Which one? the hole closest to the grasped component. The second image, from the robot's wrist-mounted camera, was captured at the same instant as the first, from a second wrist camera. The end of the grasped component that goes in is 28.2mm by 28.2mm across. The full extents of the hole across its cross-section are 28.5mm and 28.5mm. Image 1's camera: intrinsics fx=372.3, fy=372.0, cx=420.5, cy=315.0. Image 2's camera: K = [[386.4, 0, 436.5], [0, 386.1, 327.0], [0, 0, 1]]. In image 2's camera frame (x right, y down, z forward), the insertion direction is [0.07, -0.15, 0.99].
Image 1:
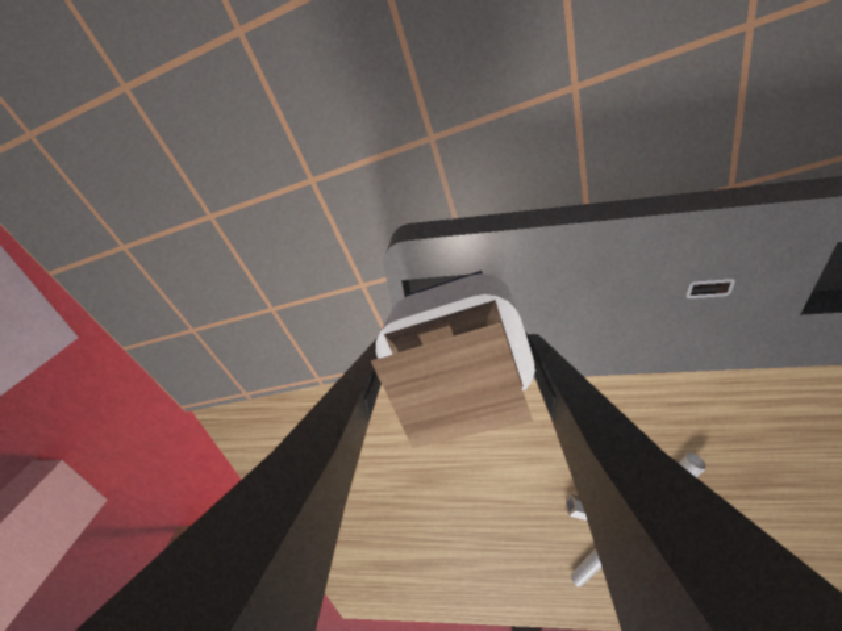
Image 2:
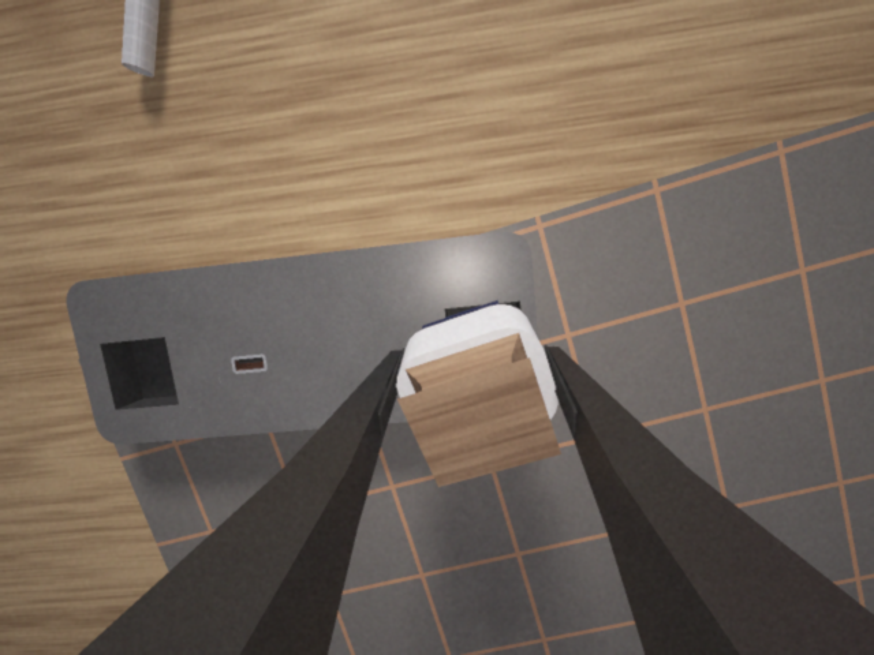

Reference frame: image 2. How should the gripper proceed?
Tilt the grasped component's back end 12 deg up in the image, pivoting on its tip. Twist it 14 deg clockwise, as seen from its back end. Move the grasped component 5 mm right and 1 mm up in the image. Then guide it straight in.
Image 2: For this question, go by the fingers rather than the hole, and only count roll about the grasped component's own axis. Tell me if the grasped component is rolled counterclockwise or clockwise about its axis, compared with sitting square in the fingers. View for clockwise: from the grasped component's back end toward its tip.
counterclockwise
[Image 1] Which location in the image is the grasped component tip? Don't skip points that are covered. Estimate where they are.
[456, 315]
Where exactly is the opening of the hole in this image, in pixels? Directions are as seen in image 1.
[443, 308]
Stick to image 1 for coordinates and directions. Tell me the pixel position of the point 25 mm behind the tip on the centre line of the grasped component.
[454, 345]
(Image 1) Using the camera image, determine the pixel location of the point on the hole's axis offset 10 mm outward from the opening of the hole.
[442, 323]
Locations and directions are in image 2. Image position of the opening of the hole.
[485, 341]
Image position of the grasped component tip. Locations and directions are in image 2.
[472, 345]
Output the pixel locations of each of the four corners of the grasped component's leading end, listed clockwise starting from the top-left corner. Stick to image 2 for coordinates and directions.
[425, 325], [495, 301], [517, 365], [450, 386]
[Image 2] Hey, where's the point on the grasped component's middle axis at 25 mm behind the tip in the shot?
[475, 377]
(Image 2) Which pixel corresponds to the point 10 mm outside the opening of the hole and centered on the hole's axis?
[487, 347]
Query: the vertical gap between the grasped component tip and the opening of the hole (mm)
5
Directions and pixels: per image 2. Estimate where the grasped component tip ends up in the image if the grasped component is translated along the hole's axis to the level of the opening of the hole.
[471, 343]
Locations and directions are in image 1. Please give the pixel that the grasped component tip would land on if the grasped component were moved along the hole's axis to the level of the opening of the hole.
[456, 307]
